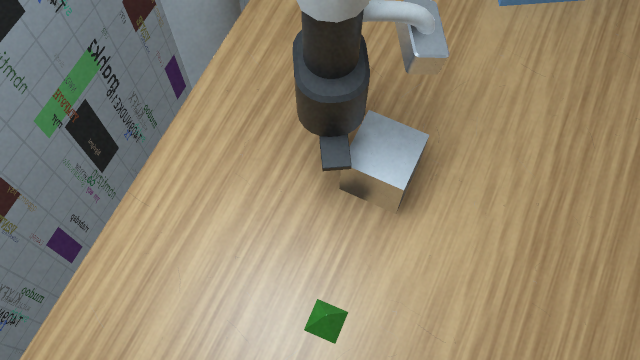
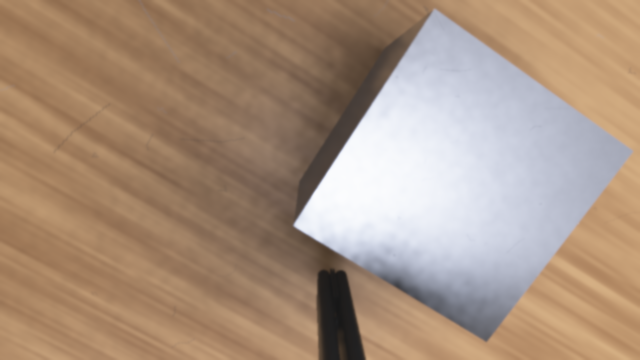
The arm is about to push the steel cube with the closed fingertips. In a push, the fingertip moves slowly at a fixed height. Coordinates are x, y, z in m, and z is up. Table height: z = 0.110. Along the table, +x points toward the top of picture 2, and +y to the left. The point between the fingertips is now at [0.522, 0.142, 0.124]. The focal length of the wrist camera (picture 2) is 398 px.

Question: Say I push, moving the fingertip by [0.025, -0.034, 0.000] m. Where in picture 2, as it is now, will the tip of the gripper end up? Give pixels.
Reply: [426, 220]

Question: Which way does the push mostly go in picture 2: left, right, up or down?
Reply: right

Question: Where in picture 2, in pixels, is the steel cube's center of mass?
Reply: [426, 169]

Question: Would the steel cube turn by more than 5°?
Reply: Yes.
